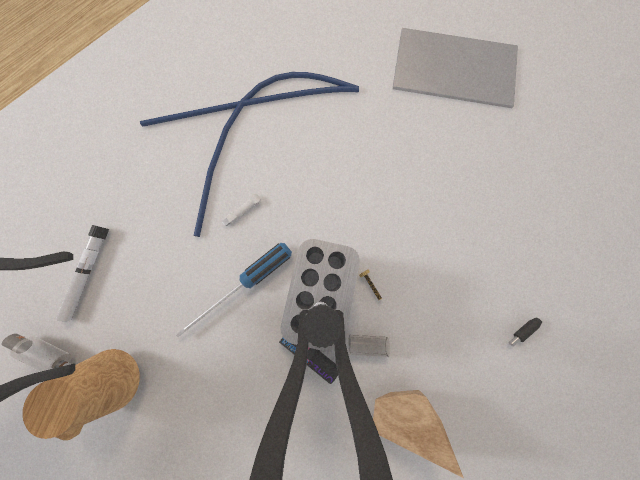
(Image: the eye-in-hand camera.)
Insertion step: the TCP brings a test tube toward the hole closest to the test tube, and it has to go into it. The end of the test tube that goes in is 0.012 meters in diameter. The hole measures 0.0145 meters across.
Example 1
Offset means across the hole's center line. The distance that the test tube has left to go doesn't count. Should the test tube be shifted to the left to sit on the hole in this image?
No
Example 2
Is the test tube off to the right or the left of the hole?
It's off to the left.
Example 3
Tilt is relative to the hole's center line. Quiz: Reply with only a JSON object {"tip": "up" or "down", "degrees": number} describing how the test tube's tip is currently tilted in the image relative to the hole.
{"tip": "down", "degrees": 3}
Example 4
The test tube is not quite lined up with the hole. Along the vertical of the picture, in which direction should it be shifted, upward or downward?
Upward
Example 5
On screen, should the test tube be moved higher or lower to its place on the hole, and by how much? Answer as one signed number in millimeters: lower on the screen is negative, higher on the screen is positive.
+2.4 mm
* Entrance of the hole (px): (327,305)
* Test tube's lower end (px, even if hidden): (320,309)
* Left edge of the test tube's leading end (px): (313,309)
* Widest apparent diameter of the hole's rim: 19 px
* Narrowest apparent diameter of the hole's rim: 18 px
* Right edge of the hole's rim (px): (336,305)
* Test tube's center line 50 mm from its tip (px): (321,315)
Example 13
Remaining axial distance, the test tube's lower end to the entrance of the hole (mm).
Can't tell exactly when looking along the axis: probably 0 to 20 mm. A look from the side would help.
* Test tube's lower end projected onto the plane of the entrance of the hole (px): (320,308)
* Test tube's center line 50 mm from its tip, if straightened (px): (320,319)
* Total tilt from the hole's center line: 3°
